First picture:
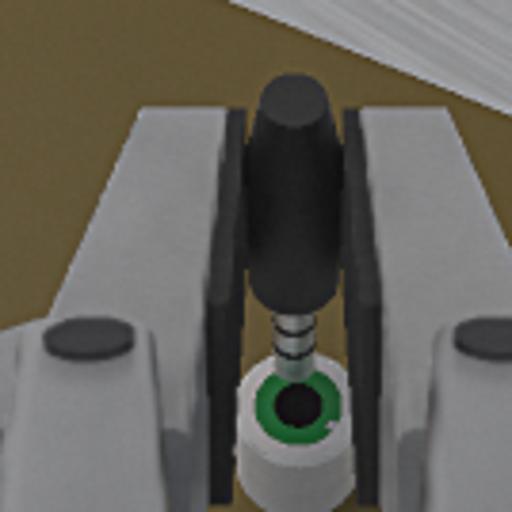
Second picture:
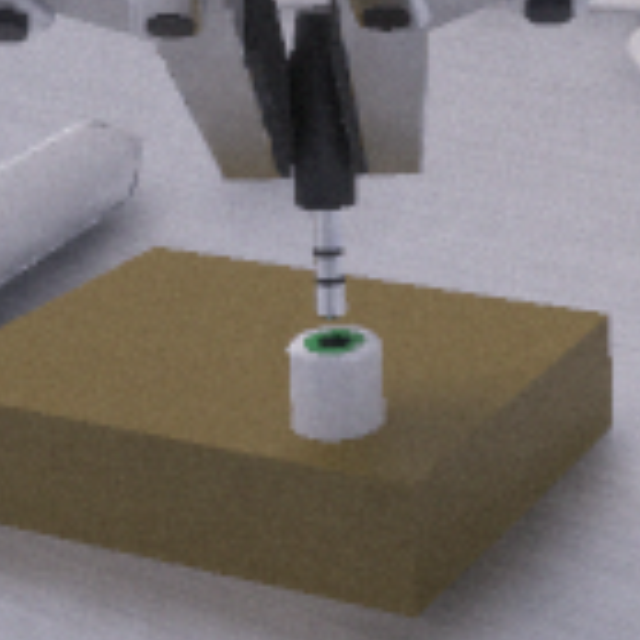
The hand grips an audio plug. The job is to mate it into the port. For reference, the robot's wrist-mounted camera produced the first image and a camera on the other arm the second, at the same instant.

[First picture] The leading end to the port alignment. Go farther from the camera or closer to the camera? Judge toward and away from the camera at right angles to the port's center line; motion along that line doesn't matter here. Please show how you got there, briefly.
The first picture: leading end at [294, 366], port at [298, 405]
The second picture: leading end at [331, 315], port at [334, 341]
Let g be the gap along the axis, d the offset away from the first picture's camera, and s the offset to the right in the first picture
s ≈ -0.3 mm
In the first picture it looks 3.1 mm out along the axis: 0.47 g + 0.88 d = 3.1
In the second picture it looks 3.1 mm out along the axis: 0.93 g + 0.37 d - 0.03 s = 3.1
Solving: g = 2.4 mm, d = 2.2 mm
Answer: Closer
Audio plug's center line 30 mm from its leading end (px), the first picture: [294, 157]
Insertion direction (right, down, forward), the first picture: [0.00, 0.66, 0.75]
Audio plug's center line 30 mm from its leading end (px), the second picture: [319, 68]
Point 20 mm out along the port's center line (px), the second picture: [326, 177]
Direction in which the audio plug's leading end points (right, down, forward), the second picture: [0.02, 0.98, 0.20]
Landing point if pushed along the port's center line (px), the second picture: [332, 334]
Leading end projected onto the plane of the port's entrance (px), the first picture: [294, 380]
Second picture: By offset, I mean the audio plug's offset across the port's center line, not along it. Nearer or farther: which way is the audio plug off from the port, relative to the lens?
Farther
